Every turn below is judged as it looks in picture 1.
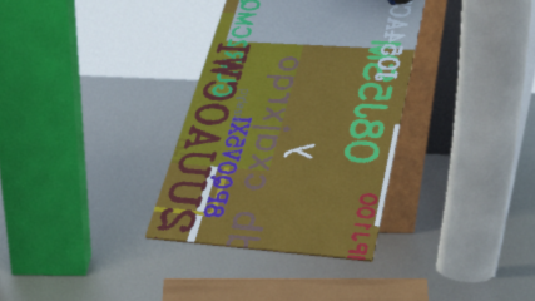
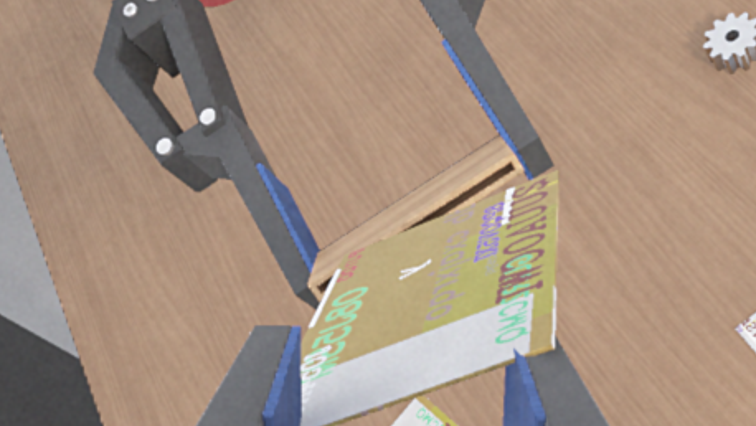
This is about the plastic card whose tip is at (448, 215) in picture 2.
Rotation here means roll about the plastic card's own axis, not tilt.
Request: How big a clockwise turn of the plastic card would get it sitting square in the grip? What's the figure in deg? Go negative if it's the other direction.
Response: -26

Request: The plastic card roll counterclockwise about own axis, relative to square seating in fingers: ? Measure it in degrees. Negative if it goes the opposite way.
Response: -26

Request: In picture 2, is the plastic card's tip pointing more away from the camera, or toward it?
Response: Away
